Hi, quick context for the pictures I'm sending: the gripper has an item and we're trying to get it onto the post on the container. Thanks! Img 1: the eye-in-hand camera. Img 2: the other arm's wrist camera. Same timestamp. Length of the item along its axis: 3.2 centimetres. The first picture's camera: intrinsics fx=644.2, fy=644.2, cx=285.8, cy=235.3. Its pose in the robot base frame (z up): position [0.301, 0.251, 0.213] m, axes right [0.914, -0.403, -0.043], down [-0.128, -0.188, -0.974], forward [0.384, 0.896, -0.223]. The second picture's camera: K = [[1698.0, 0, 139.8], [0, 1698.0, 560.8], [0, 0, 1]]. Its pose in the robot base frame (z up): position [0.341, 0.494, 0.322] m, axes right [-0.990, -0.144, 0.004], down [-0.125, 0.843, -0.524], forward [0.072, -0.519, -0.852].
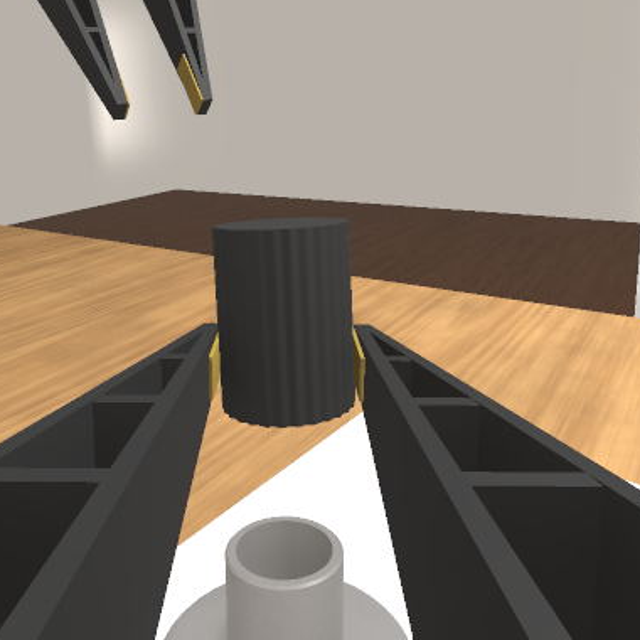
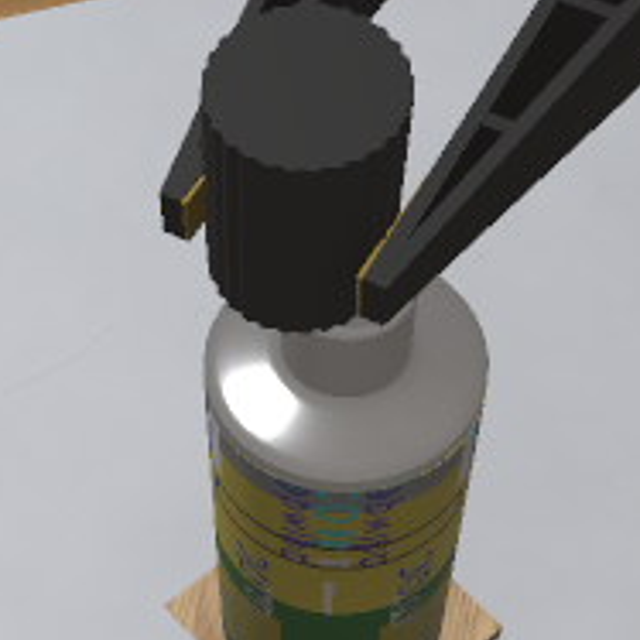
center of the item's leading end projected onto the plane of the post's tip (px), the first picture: (289, 505)
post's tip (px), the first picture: (284, 548)
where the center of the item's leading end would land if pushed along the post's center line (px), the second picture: (298, 345)
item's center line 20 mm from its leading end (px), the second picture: (304, 153)
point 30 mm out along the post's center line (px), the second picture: (357, 133)
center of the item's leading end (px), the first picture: (288, 401)
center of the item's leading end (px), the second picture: (299, 255)
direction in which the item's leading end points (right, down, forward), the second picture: [0.06, 0.43, 0.90]

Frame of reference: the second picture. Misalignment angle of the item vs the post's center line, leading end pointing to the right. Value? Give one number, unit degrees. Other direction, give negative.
-1

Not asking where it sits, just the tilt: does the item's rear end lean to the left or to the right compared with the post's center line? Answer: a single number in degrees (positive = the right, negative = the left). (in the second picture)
+1
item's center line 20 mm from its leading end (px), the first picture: (283, 290)

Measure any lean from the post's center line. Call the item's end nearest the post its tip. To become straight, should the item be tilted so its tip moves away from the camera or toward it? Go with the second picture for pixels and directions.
It should be tilted so its tip moves toward the camera.

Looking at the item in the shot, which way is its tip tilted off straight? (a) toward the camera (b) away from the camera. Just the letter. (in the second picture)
b

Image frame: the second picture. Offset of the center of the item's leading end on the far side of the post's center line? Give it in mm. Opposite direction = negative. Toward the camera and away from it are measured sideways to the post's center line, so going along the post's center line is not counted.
-10.8

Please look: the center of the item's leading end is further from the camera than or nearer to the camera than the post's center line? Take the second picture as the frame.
nearer
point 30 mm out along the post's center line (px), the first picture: (282, 368)
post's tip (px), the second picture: (349, 282)
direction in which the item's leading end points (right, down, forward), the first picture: [0.05, 0.99, 0.10]

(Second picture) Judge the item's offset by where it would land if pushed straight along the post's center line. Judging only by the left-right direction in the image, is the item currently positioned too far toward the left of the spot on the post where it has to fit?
Yes

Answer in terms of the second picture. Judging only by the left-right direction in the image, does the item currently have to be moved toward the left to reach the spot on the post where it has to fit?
No

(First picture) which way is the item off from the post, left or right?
right

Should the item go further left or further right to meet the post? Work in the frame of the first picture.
left

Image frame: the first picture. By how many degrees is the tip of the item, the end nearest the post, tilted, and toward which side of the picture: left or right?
2° to the right

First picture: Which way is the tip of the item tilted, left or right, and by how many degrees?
Right, 2 degrees
